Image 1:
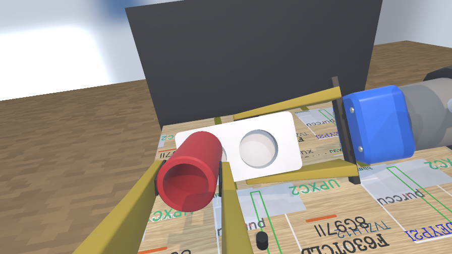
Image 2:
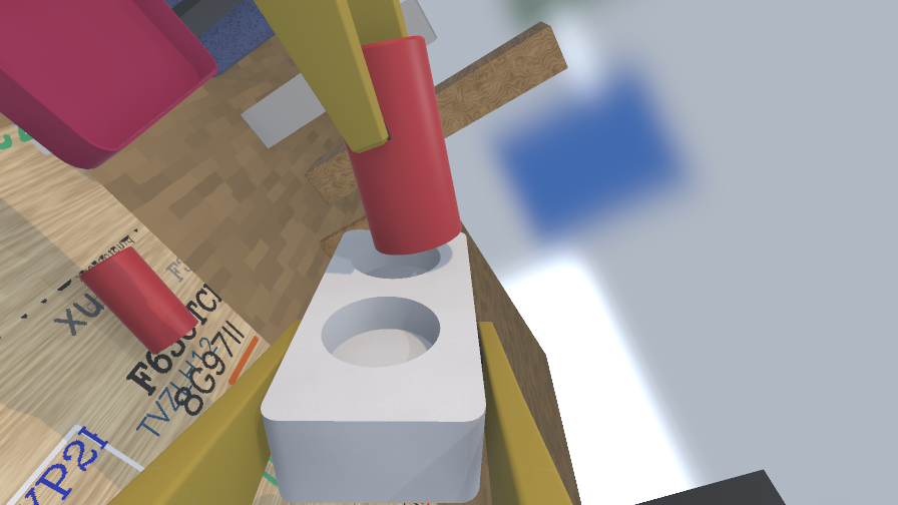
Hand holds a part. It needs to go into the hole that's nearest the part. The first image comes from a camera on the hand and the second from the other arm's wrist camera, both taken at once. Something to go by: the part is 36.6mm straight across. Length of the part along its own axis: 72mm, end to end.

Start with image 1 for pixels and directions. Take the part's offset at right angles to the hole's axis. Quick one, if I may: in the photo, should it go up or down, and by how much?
Down, 8.6 mm
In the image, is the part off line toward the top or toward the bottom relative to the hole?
Toward the top
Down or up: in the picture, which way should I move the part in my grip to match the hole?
down
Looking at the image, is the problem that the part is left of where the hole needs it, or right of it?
It's left of it.
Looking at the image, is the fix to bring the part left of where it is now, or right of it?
The fix is to bring it right.
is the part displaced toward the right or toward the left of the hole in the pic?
toward the left
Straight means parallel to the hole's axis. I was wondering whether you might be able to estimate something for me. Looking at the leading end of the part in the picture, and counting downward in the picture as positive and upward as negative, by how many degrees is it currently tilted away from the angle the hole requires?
-12.7°
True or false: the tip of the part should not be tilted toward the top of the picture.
True
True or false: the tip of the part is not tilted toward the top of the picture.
False
